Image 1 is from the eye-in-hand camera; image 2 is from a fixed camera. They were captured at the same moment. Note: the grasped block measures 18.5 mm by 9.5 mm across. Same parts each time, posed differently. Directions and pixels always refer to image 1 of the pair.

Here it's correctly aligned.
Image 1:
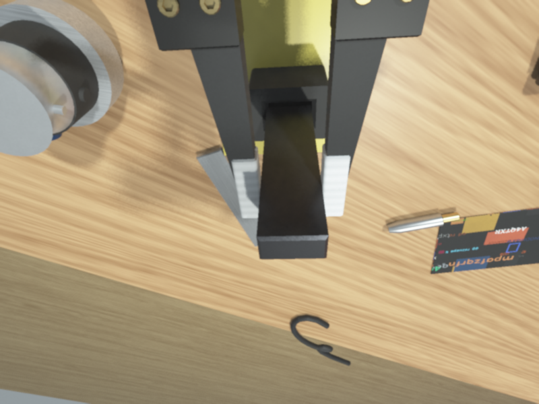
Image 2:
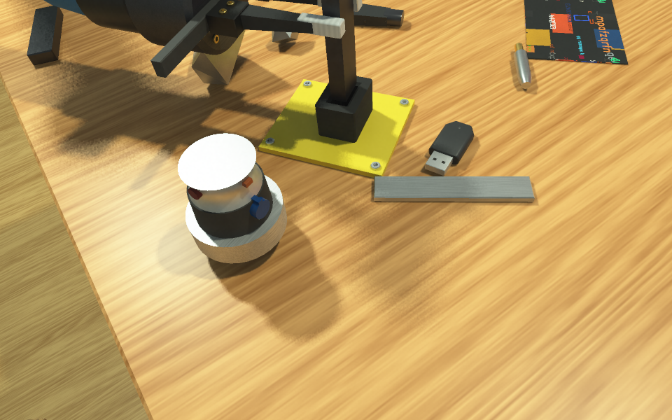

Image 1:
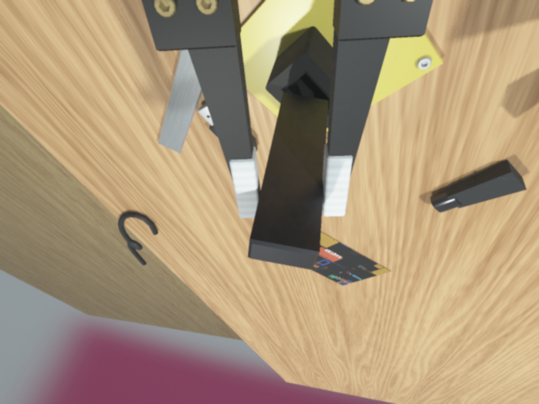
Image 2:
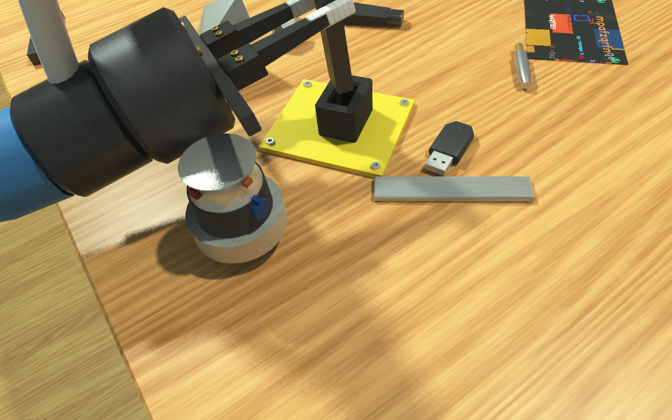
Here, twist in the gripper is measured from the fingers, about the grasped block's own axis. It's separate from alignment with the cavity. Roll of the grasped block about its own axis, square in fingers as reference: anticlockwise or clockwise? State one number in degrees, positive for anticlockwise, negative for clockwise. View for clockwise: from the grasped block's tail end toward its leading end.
-10

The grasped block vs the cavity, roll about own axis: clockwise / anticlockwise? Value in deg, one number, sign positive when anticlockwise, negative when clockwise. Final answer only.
38

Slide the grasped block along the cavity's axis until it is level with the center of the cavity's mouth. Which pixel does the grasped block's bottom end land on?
(306, 94)

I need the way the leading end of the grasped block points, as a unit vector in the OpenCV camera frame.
[0.14, -0.75, 0.64]

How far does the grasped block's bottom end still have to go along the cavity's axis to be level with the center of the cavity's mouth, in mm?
7.8 mm

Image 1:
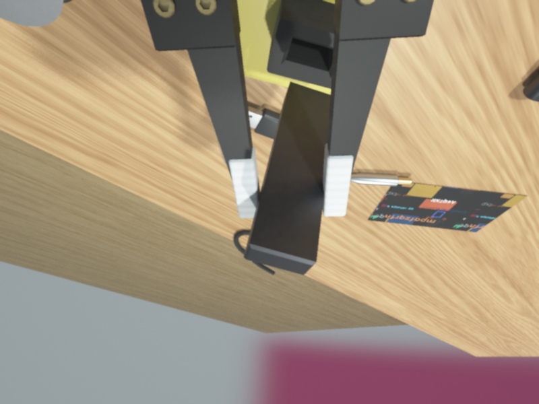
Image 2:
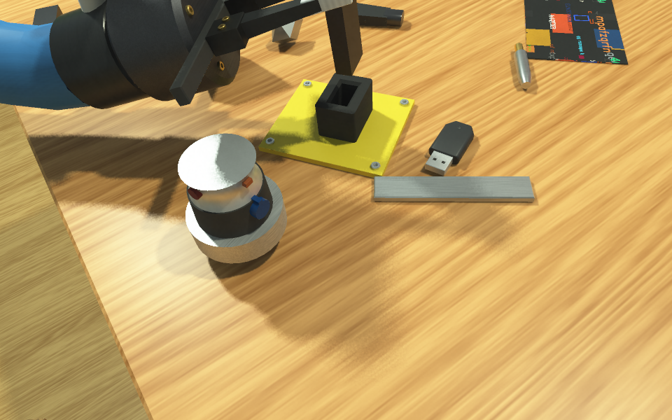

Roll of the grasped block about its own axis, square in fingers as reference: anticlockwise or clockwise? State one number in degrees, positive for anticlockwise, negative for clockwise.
-17

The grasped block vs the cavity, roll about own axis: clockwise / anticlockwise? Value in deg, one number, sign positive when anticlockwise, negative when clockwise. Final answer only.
0

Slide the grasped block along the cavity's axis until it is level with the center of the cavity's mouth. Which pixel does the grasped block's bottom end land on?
(310, 66)

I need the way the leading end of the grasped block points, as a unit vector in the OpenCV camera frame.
[0.18, -0.80, 0.57]

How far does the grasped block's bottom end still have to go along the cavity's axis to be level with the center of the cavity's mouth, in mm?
19.2 mm

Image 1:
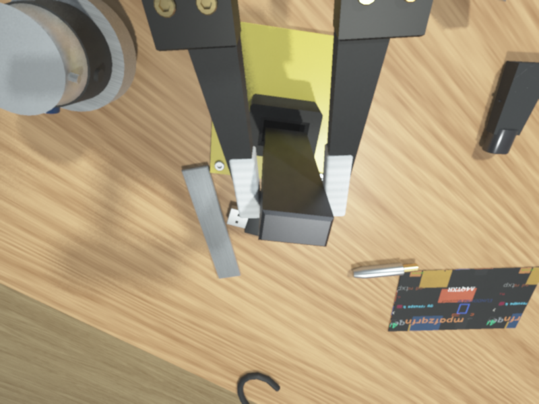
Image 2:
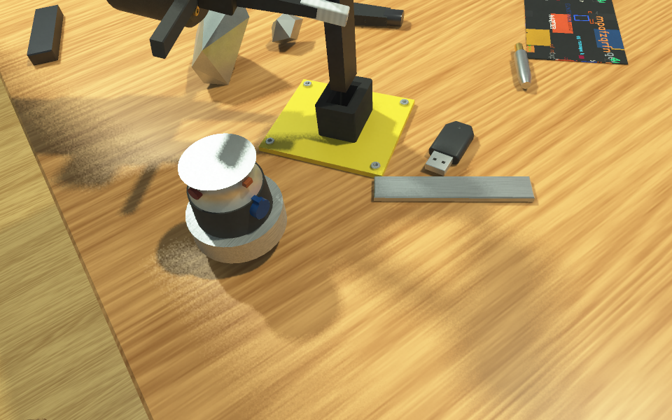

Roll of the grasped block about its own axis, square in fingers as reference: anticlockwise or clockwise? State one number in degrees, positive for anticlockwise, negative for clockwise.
-11

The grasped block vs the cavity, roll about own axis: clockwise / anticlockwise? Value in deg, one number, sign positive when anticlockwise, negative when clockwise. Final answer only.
0

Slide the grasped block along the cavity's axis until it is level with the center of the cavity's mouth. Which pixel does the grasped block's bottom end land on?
(283, 134)

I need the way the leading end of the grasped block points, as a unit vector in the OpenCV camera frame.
[-0.01, -0.49, 0.87]

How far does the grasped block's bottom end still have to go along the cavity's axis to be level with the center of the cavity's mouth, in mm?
6.7 mm

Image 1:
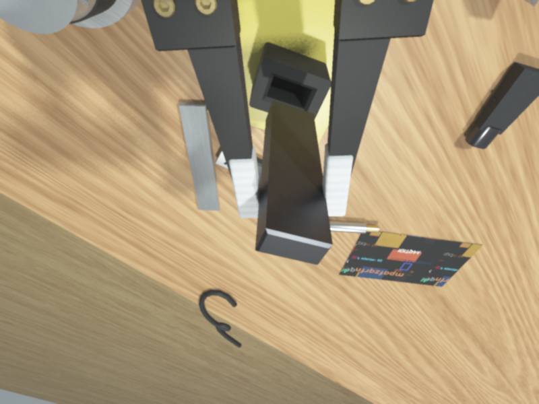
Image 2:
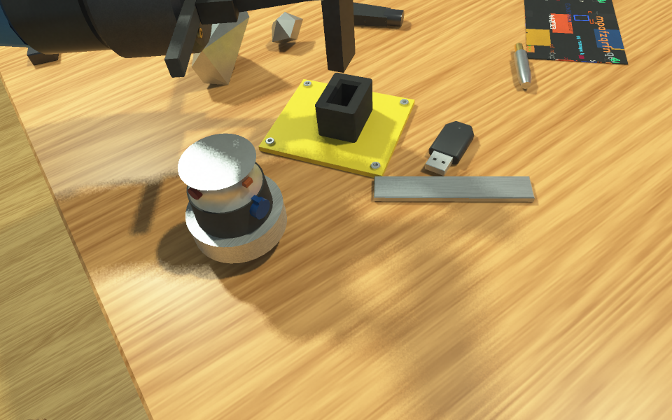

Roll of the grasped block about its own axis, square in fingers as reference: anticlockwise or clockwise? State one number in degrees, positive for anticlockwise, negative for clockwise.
-22

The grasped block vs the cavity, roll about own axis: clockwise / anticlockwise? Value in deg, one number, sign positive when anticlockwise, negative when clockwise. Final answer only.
0

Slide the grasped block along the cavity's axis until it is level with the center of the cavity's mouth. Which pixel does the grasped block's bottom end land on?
(288, 94)

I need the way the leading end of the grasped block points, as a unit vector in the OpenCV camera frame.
[0.03, -0.68, 0.73]

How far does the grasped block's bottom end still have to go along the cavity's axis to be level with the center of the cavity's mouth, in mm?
20.7 mm
